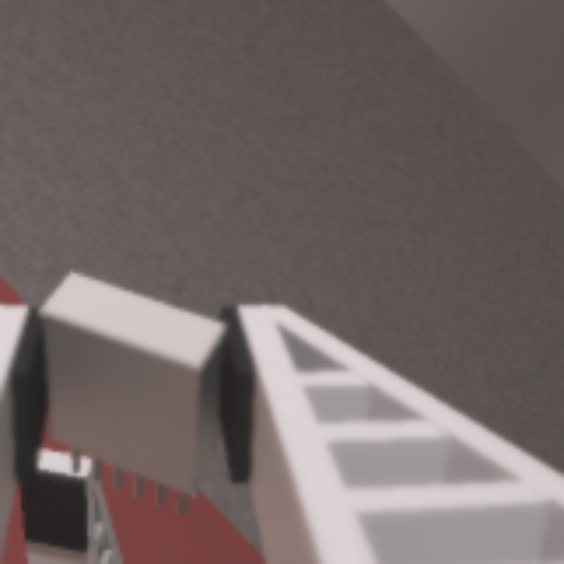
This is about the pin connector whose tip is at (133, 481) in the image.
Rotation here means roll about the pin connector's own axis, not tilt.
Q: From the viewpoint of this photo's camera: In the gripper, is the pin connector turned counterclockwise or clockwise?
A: clockwise
